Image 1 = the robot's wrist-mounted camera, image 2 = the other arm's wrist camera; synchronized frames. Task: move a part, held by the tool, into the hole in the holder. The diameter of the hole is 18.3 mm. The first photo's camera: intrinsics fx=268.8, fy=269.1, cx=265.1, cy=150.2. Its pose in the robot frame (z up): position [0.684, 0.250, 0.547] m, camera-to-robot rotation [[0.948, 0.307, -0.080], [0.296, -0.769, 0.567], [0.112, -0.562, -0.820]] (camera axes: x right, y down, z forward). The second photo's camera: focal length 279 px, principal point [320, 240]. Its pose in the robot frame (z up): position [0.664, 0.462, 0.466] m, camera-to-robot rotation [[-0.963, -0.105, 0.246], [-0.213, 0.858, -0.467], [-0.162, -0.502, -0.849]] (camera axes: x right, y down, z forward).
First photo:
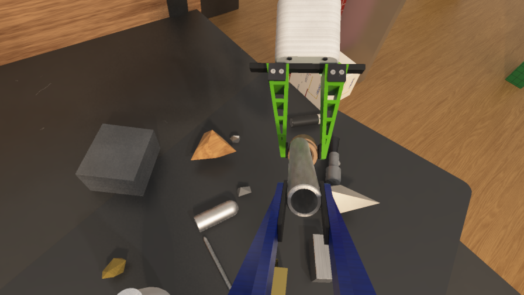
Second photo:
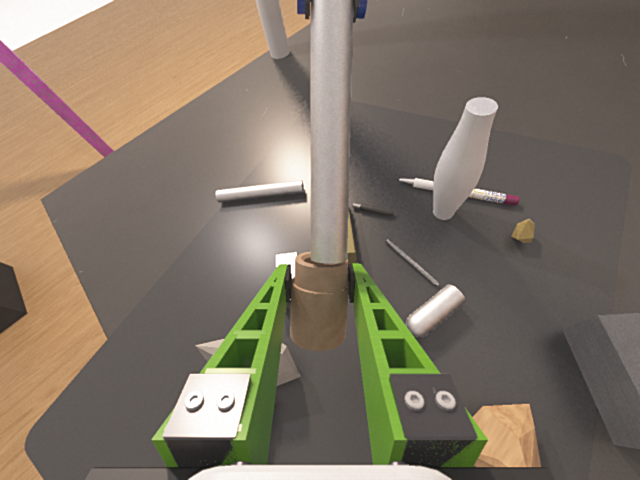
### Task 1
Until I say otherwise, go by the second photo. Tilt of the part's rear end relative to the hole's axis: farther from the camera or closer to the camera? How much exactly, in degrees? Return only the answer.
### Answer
3 deg farther

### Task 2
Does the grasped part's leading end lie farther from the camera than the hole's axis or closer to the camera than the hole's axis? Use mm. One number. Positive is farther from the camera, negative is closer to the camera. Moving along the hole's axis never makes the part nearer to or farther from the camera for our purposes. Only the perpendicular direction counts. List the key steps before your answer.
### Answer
Tip at [328, 258], hole at [321, 258]
Gap along the axis ≈ 3.0 mm
Pushed straight in, it lands at [328, 264]
Its miss has a component of 5.6 px closer to the camera
Scale that way ≈ 0.61 px/mm
Offset = 5.6 / 0.61 = 9.2 mm
Answer: -9.2

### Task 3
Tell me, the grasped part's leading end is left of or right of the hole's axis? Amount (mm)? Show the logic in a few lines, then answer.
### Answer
Tip at [328, 258], hole at [321, 258]
Gap along the axis ≈ 3.0 mm
Pushed straight in, it lands at [328, 264]
Its miss has a component of 7.4 px right
Scale that way ≈ 1.98 px/mm
Offset = 7.4 / 1.98 = 3.7 mm
Answer: 3.7 mm right
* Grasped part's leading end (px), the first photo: [299, 146]
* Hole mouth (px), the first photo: [302, 155]
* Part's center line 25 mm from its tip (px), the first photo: [299, 153]
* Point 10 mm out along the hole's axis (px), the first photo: [302, 158]
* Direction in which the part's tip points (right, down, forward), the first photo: [0.10, -0.23, 0.97]
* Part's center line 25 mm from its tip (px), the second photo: [329, 207]
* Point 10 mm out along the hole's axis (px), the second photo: [322, 239]
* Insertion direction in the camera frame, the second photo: [-0.05, 0.97, 0.23]
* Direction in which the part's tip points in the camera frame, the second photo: [-0.01, 0.98, 0.18]
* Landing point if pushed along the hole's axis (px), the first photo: [299, 146]
